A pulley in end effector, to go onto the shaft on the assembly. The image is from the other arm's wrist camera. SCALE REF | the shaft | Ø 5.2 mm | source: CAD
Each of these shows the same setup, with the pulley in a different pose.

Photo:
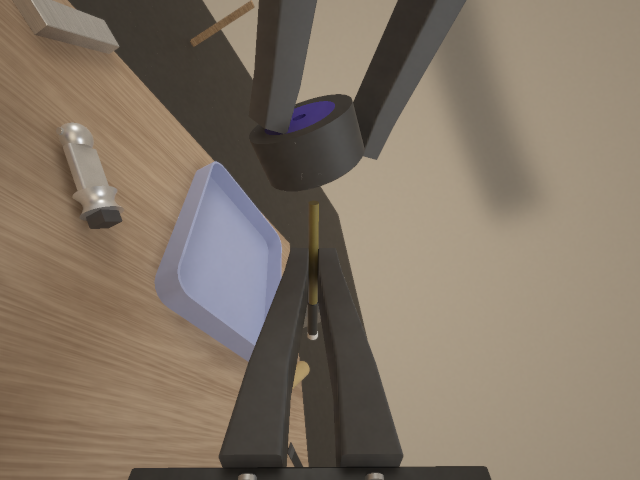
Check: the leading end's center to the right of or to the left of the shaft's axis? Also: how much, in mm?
Right, 0.9 mm
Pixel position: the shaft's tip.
(313, 202)
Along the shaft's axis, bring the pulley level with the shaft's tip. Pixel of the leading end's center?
(315, 204)
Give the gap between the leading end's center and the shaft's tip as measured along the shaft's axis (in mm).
20.0 mm

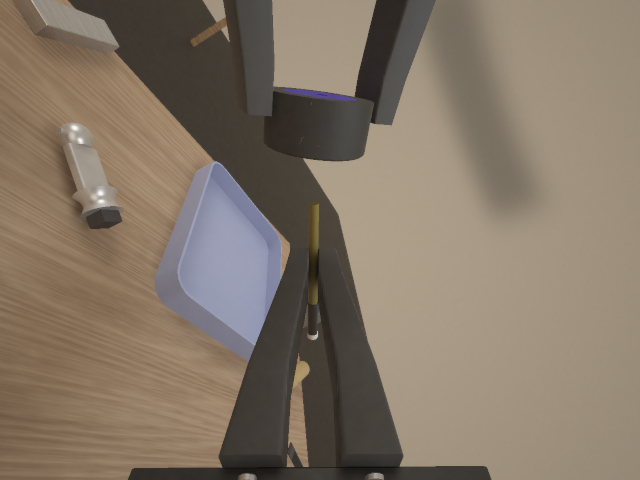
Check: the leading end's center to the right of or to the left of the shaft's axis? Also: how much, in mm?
Left, 0.1 mm
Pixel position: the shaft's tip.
(313, 202)
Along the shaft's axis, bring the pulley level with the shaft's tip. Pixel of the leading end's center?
(313, 202)
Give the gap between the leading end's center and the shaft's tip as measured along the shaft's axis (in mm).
26.8 mm

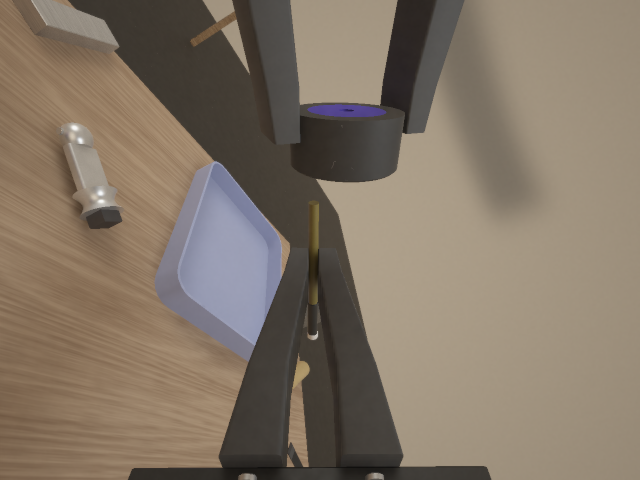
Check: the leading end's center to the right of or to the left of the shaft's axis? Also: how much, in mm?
Right, 12.9 mm
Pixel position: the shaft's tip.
(313, 202)
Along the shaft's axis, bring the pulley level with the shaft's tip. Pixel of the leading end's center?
(340, 212)
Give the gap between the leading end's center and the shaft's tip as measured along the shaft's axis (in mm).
22.5 mm

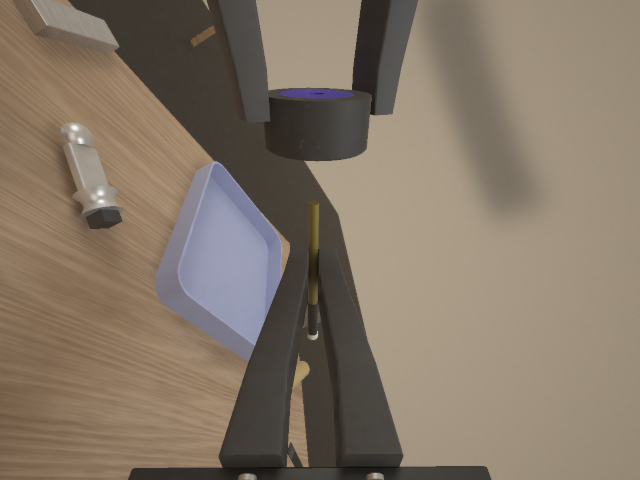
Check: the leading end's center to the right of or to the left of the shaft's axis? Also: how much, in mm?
Right, 0.9 mm
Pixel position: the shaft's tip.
(313, 202)
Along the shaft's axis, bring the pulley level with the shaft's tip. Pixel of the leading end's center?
(315, 202)
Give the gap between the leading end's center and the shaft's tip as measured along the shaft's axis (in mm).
27.1 mm

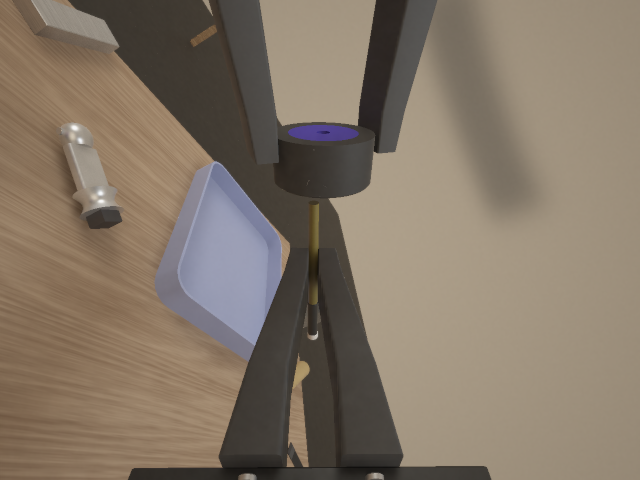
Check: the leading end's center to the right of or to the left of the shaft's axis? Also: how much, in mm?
Right, 3.9 mm
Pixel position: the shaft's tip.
(313, 202)
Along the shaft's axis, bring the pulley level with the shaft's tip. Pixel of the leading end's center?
(321, 202)
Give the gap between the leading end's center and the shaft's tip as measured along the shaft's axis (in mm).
11.7 mm
